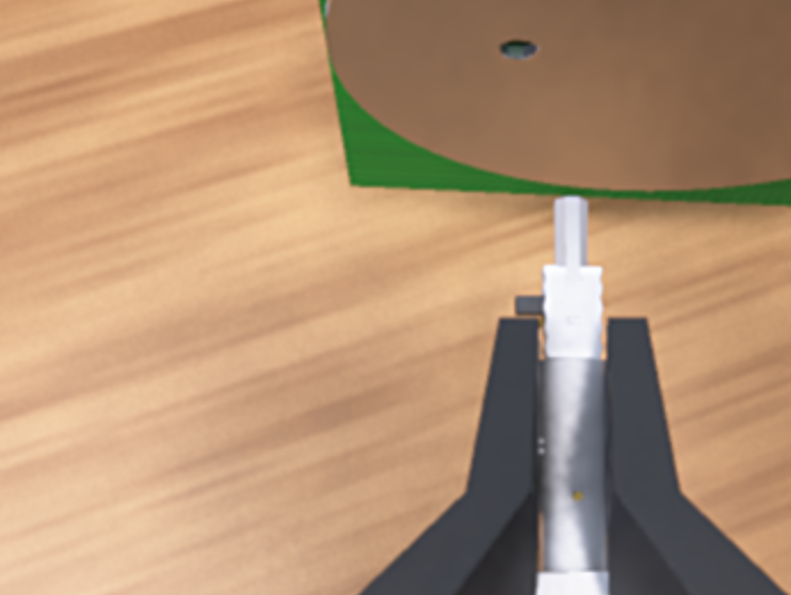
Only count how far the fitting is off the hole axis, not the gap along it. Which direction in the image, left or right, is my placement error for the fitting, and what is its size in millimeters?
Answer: Right, 6.7 mm
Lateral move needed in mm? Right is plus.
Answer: -6.7 mm
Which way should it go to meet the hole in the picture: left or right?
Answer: Left
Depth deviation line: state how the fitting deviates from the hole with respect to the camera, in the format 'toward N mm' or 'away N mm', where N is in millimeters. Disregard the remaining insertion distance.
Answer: away 1.7 mm
